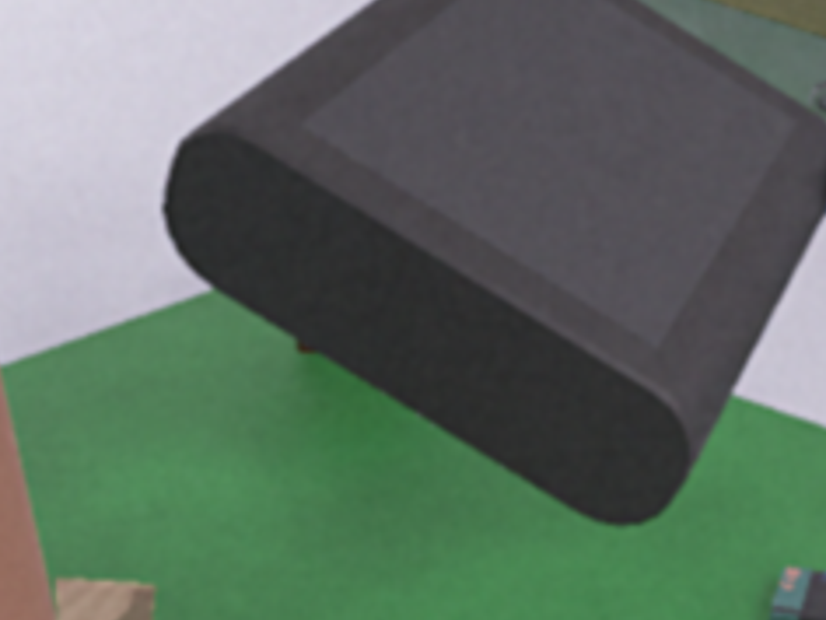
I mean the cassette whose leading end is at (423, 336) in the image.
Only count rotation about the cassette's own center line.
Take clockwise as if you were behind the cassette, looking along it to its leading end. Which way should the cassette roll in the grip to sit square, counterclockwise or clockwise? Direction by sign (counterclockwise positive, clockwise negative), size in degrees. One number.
-14

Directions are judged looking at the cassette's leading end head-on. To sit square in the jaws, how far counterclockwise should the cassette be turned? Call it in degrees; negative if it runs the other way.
14

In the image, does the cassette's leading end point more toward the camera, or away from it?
Toward
